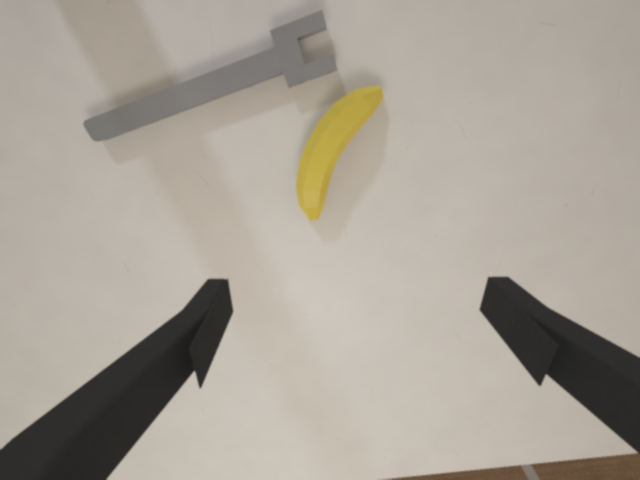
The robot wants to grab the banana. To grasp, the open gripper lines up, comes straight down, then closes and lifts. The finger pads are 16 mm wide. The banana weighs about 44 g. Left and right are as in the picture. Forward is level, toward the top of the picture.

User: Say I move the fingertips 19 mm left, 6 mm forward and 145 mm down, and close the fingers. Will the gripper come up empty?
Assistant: No

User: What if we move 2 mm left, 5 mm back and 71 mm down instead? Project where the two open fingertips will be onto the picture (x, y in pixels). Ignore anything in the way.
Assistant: (260, 235) and (420, 234)

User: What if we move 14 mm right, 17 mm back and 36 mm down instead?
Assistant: (279, 281) and (468, 280)

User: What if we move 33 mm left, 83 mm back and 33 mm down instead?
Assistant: (209, 375) and (372, 374)

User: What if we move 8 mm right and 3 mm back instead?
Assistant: (252, 301) and (502, 299)

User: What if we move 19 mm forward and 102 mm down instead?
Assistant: (268, 186) and (414, 184)

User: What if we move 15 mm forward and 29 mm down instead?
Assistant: (244, 232) and (459, 230)

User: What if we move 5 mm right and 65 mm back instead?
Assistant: (258, 405) and (463, 404)

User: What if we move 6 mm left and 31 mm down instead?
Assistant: (237, 258) and (440, 257)
